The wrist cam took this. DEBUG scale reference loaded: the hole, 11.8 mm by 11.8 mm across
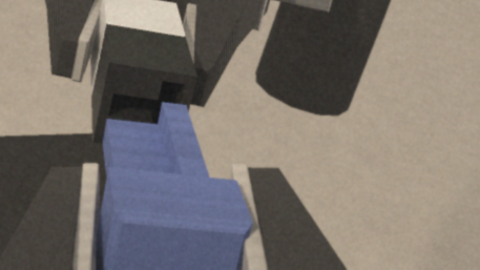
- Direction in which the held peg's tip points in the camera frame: [-0.10, -0.32, 0.94]

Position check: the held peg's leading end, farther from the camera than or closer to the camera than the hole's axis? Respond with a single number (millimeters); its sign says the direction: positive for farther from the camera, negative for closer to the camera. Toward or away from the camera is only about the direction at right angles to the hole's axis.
-5.0

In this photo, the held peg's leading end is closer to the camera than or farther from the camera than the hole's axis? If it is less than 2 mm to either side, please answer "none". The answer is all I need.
Closer
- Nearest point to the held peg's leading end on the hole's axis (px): (152, 163)
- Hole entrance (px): (144, 109)
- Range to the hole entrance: 15.9 cm
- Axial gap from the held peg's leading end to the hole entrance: 18.2 mm
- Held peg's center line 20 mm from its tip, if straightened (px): (152, 208)

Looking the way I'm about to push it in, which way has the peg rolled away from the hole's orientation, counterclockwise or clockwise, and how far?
Counterclockwise, 2°.
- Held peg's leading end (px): (142, 135)
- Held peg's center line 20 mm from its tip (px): (157, 207)

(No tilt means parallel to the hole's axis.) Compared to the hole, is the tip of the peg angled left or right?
Left.

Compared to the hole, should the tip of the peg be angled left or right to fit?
Right.
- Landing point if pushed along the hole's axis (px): (135, 84)
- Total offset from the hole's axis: 5.1 mm
